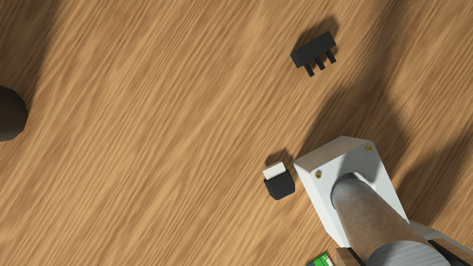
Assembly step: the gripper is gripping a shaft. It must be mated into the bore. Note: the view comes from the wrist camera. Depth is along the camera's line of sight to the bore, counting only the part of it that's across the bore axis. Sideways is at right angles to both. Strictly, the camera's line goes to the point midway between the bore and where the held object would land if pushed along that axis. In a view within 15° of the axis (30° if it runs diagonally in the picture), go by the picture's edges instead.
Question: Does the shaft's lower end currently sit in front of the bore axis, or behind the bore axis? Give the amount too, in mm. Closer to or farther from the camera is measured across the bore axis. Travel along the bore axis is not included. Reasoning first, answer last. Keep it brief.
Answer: Leading end at (352, 198), bore at (353, 194)
Gap along the axis ≈ 6.7 mm
Pushed straight in, it lands at (348, 195)
Its miss has a component of 3.4 px toward the viewer
Scale that way ≈ 1.14 px/mm
Offset = 3.4 / 1.14 = 3.0 mm
So: In front, 3.0 mm

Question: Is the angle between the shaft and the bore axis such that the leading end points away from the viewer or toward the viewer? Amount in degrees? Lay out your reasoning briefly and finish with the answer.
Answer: Leading end at (352, 198)
50 mm back along its center line: (370, 223)
If it were straight, that would be at (399, 227)
The difference has a component of 22.8 px toward the viewer
At about 1.54 px/mm, that's 22.8 / 1.54 = 14.8 mm
Its back end leans asin(14.8 / 50) = 17° that way, so its leading end points away from the viewer
So: Away, 17 degrees

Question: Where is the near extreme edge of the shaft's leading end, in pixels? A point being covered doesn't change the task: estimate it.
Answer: (335, 186)

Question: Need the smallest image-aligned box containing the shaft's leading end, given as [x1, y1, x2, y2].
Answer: [331, 178, 374, 217]

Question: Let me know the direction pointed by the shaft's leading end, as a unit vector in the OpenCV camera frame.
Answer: [0.25, -0.05, 0.97]
